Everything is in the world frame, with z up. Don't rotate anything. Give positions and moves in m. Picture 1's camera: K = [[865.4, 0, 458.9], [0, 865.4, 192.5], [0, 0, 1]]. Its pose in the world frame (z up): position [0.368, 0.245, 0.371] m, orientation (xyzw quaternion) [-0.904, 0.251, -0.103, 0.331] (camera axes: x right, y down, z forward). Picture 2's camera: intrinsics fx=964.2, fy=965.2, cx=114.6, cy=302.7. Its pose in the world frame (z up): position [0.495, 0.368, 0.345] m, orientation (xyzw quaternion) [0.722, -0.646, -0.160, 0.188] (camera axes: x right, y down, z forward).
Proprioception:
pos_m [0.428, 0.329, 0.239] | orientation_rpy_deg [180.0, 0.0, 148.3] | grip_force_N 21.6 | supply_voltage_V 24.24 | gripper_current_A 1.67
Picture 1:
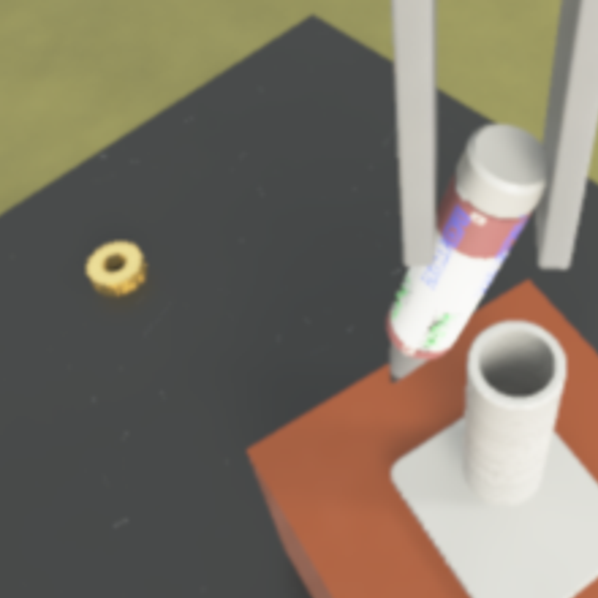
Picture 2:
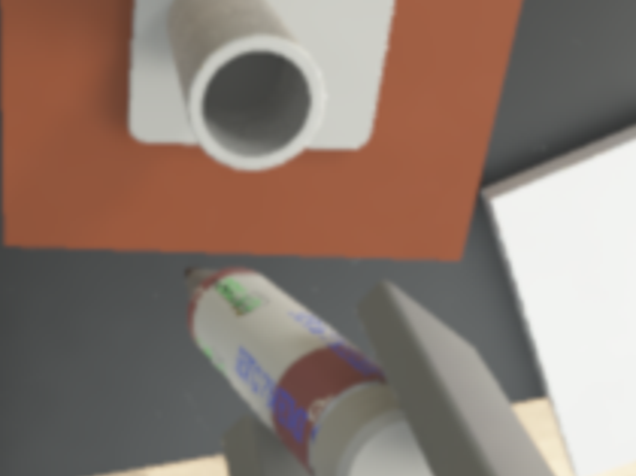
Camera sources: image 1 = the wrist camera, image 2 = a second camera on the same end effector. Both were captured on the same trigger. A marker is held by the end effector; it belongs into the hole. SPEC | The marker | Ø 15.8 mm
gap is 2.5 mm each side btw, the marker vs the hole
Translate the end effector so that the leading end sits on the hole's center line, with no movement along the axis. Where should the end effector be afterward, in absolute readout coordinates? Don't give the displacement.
[0.460, 0.321, 0.239]

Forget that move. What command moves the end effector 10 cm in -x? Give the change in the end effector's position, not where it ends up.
[-0.100, 0.000, 0.000]
